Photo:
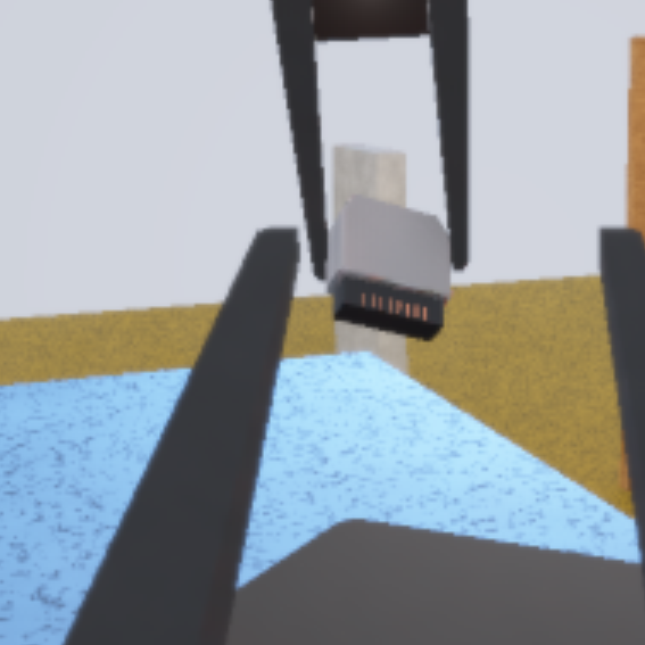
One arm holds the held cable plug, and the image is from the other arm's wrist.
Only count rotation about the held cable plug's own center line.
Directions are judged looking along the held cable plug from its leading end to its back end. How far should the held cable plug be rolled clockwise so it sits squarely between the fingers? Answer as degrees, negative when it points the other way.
-23.7
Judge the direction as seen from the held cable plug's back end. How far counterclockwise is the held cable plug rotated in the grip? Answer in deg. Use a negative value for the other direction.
23.7
